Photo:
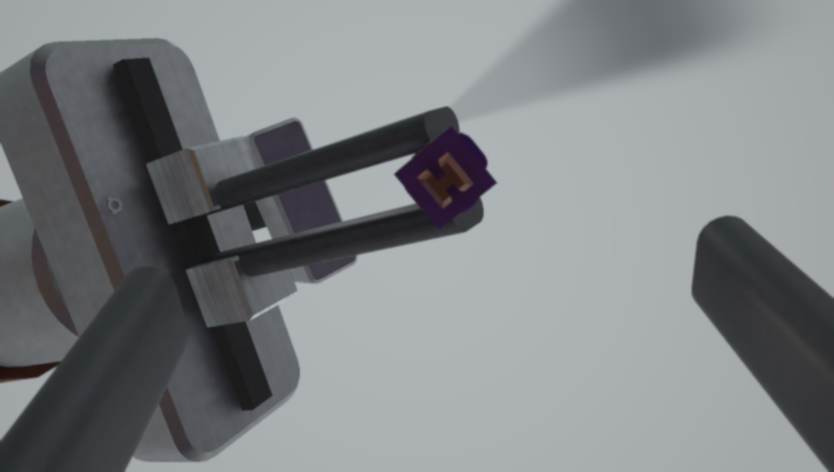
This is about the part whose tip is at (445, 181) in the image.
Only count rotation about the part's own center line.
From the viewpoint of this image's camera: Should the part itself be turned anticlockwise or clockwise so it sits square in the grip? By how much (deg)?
Clockwise, 22°
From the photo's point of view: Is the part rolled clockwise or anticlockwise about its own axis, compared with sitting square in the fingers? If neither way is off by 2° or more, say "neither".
Anticlockwise
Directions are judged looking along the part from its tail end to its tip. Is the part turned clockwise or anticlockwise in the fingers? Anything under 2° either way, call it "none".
Clockwise
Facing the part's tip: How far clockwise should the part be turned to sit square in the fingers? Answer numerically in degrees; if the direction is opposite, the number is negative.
22
